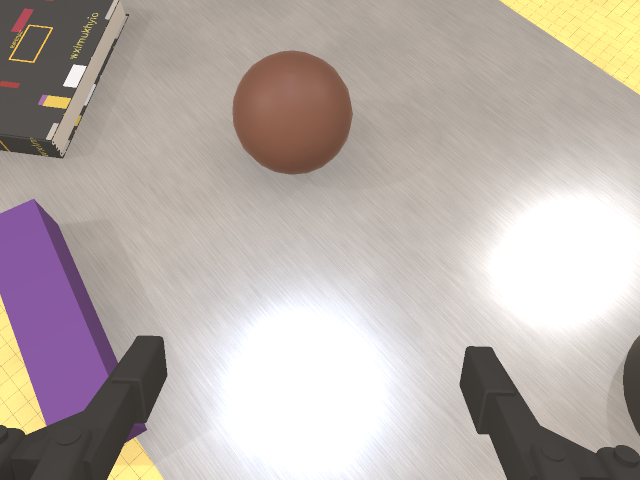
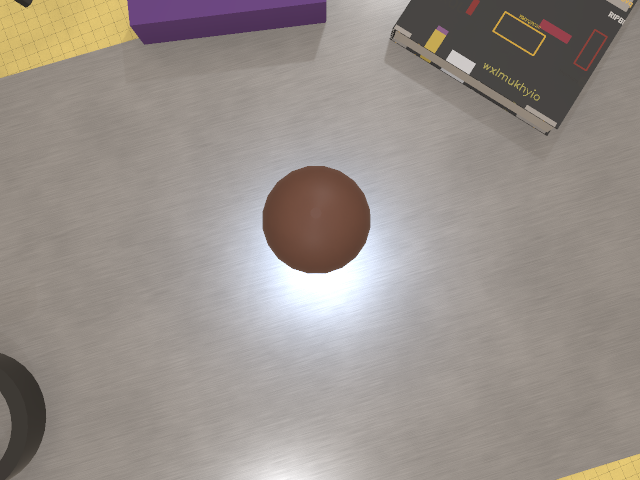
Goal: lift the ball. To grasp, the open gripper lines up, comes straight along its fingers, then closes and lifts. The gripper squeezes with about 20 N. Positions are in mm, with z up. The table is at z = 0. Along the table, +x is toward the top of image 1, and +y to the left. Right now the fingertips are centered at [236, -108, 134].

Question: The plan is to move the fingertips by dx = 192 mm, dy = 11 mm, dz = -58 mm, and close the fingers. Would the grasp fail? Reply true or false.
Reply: true

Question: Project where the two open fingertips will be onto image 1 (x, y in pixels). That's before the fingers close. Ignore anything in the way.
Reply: [220, 36] and [369, 41]

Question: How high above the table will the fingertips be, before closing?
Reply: 76 mm

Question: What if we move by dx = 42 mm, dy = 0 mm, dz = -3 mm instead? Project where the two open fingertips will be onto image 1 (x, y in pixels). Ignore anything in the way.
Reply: [186, 227] and [443, 236]

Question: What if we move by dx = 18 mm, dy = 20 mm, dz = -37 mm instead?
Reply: [144, 332] and [373, 340]
